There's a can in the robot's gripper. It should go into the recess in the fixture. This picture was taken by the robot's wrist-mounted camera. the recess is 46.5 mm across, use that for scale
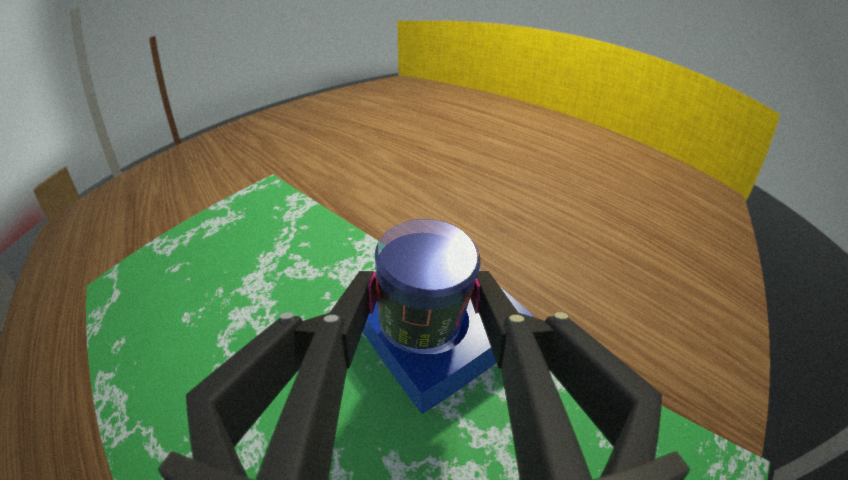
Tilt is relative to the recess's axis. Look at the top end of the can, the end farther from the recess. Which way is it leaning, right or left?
Right

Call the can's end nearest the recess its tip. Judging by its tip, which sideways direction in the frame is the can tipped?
Left

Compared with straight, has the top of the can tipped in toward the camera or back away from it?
It has tipped 4 degrees in toward the camera.

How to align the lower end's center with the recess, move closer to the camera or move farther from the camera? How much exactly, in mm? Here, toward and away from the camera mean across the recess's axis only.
9 mm farther
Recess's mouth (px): [428, 319]
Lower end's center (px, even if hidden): [419, 318]
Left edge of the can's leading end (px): [382, 316]
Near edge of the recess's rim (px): [429, 354]
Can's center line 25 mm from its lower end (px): [423, 290]
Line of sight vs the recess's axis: 36°
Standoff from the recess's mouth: 13 mm
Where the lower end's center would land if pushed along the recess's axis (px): [420, 332]
